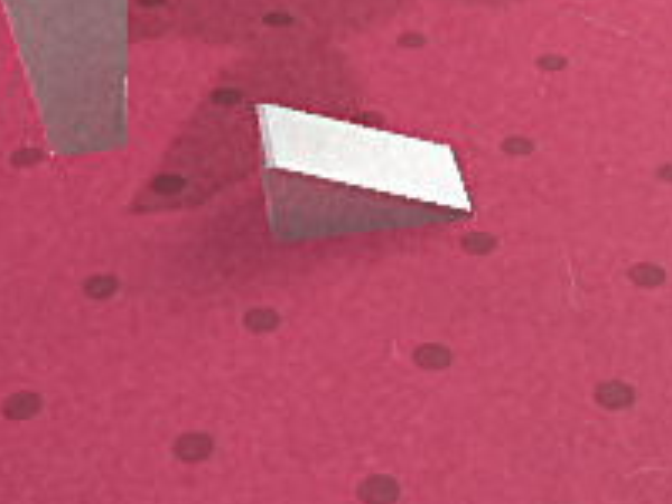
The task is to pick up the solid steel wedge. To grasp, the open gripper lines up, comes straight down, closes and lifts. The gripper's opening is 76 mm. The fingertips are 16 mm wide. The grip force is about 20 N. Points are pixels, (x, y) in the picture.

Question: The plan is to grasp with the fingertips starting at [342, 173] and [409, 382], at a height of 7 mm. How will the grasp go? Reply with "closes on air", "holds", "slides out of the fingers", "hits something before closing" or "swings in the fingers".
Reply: hits something before closing
